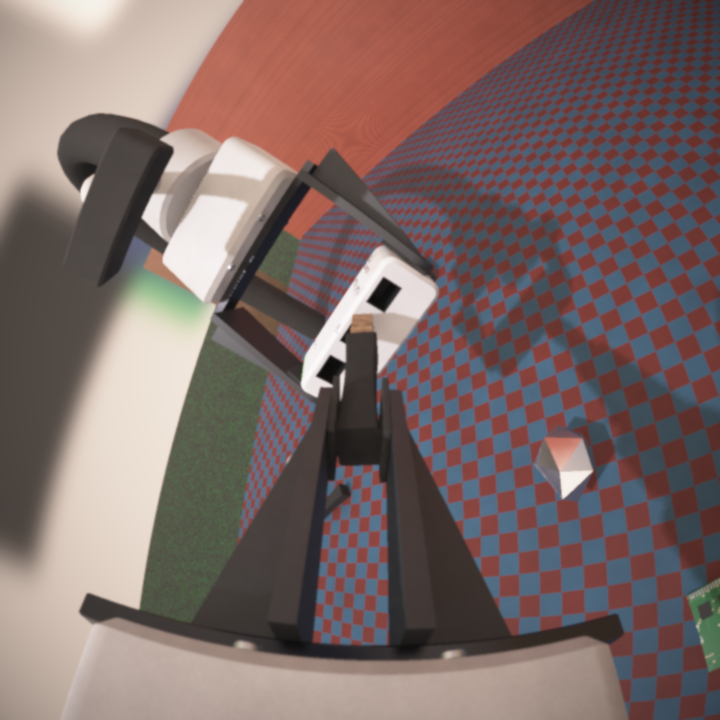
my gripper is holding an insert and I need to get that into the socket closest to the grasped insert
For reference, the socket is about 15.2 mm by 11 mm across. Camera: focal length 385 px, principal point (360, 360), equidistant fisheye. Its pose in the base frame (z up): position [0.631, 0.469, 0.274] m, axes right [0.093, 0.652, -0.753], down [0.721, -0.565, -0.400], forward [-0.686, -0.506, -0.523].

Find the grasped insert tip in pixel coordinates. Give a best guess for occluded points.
(363, 325)

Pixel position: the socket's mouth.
(356, 334)

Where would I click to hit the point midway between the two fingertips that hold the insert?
(360, 402)

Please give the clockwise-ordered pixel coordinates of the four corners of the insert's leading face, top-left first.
(352, 314), (371, 313), (373, 337), (355, 338)

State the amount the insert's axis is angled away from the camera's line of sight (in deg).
26°

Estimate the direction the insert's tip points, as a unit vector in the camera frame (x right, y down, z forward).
[0.02, -0.51, 0.86]

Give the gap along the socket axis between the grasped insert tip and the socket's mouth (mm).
5.8 mm

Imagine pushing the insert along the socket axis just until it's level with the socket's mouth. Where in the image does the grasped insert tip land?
(362, 321)

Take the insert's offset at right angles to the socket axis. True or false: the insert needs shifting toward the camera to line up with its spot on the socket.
False

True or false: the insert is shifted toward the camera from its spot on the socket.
True

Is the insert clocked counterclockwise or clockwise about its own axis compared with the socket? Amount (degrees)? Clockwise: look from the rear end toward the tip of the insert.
counterclockwise, 38°

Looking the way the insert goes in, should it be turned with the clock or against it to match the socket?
With it

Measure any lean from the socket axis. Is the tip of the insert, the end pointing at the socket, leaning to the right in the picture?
Yes

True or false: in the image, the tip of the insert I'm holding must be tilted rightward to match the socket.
False

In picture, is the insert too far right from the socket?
Yes

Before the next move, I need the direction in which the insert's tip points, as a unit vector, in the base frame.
[-0.96, -0.13, -0.26]

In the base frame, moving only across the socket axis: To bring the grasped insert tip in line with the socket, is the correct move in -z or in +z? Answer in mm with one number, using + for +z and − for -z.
-1.9

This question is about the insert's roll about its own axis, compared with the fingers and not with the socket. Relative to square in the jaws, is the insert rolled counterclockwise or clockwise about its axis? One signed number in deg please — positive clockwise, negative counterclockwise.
-6

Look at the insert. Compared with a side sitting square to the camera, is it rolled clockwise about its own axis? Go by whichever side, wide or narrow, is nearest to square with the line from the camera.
no

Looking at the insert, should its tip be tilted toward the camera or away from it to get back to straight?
away

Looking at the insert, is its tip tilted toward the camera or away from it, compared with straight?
toward

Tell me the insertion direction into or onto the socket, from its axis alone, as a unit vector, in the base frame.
[-0.95, -0.23, -0.23]
